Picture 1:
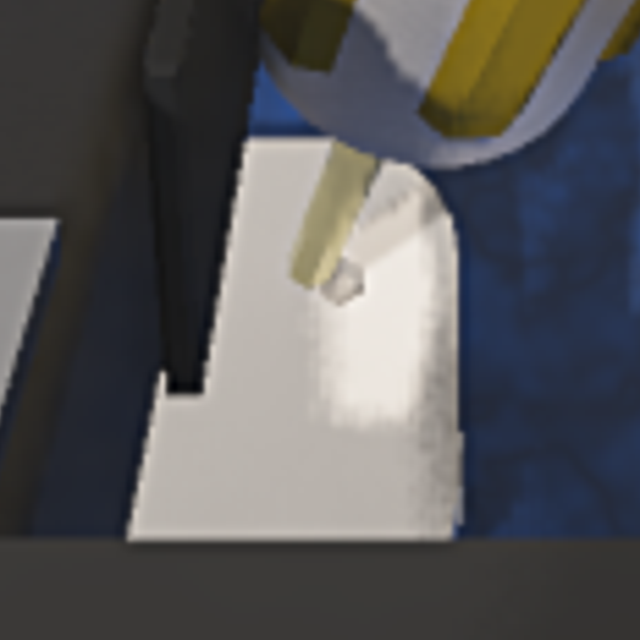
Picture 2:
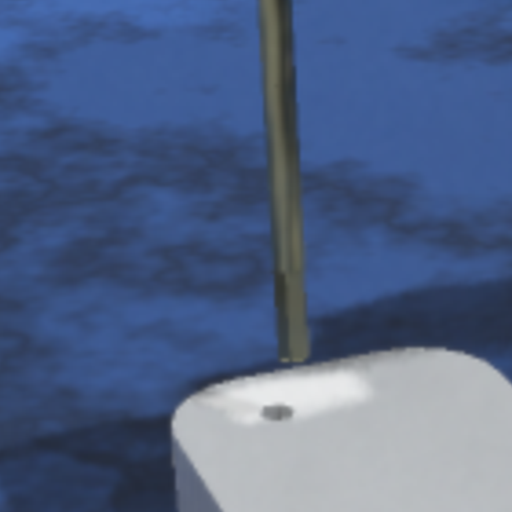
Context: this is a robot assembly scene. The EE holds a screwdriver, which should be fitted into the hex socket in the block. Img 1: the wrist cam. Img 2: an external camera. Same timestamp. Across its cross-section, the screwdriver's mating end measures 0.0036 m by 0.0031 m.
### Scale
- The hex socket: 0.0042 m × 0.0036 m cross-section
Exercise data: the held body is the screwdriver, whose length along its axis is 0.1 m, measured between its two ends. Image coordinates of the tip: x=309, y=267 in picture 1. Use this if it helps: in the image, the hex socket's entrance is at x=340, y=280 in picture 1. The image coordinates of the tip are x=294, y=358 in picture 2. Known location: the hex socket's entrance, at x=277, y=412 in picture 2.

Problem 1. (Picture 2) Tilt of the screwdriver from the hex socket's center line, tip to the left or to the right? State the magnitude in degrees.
Right, 1°

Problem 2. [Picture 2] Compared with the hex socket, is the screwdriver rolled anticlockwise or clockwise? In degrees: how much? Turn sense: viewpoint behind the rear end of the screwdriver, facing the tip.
Can't tell exactly from this view: somewhere between 8° clockwise and 21° anticlockwise. I'd look again from closer, or from another side.

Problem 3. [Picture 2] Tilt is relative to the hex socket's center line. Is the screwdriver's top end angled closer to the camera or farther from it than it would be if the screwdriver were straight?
It's angled farther from the camera.

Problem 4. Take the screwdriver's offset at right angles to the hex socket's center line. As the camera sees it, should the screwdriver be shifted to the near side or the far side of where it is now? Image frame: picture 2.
the far side
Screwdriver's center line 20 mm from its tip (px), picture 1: x=347, y=176
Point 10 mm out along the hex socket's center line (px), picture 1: x=333, y=233
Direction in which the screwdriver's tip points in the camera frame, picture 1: [-0.19, 0.49, 0.85]
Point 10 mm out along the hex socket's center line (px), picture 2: x=273, y=330
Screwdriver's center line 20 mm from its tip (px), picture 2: x=283, y=175
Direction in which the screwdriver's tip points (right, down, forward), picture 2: [0.06, 0.93, 0.36]
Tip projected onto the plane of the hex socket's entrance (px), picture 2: x=296, y=417
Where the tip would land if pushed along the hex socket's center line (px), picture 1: x=315, y=300

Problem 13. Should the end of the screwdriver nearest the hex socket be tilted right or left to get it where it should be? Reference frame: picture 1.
right

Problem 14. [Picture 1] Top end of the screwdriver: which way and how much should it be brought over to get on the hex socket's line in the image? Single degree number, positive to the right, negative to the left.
-10°

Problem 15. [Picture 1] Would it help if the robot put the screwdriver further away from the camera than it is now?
Yes

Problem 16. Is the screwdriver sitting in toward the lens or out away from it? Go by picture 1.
in

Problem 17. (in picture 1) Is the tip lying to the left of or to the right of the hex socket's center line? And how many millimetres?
Left, 2.2 mm
